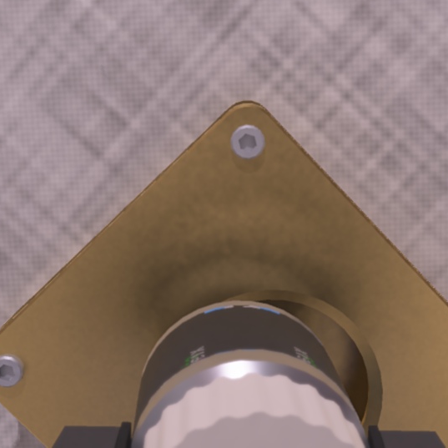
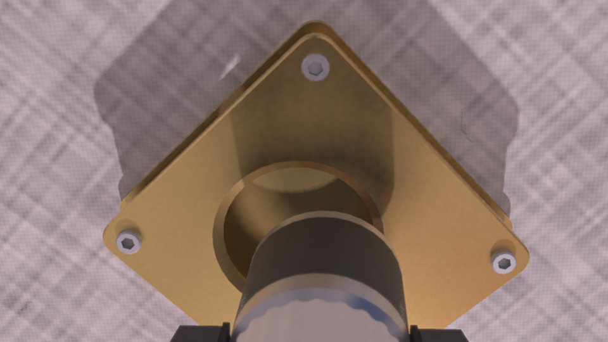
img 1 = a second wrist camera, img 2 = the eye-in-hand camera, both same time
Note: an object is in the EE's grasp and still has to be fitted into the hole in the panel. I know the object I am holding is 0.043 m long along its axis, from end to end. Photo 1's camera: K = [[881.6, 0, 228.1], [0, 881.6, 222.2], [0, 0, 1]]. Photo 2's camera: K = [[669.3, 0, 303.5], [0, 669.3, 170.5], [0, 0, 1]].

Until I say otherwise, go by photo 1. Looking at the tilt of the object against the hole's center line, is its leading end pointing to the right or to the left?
Left
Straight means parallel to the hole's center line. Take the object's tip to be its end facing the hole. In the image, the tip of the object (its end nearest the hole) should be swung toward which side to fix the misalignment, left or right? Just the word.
right
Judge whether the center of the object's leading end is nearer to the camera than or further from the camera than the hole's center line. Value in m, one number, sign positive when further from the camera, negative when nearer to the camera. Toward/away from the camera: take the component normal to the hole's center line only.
-0.0040
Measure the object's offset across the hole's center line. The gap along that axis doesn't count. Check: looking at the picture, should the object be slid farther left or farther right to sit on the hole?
Farther right
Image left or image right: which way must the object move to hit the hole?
Image right
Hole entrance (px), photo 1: (272, 396)
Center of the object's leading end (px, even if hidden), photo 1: (237, 391)
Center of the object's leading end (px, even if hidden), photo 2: (325, 273)
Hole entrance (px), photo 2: (298, 240)
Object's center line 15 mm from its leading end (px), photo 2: (322, 316)
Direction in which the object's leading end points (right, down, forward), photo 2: [0.07, -0.38, 0.92]
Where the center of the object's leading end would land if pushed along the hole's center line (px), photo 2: (325, 255)
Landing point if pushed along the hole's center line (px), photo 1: (237, 375)
